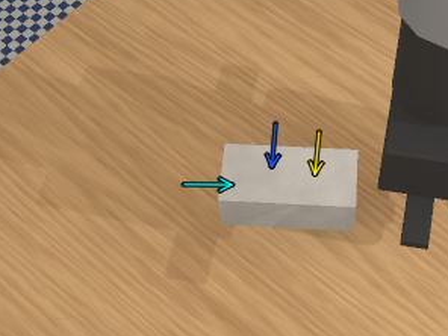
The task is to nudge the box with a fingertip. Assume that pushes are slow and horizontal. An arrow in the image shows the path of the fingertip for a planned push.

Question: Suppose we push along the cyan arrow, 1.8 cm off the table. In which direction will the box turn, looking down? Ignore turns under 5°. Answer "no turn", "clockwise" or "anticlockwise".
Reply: no turn
